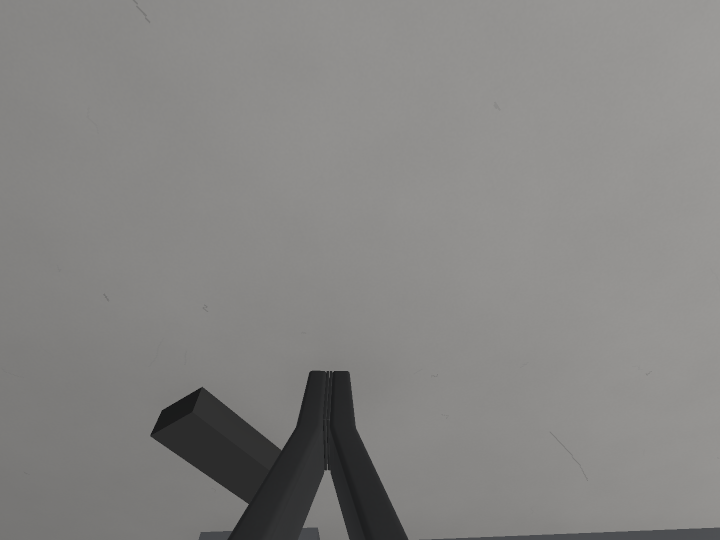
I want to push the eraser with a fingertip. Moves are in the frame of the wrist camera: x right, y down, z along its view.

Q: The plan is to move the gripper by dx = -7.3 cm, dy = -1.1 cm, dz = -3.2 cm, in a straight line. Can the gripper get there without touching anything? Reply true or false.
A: true
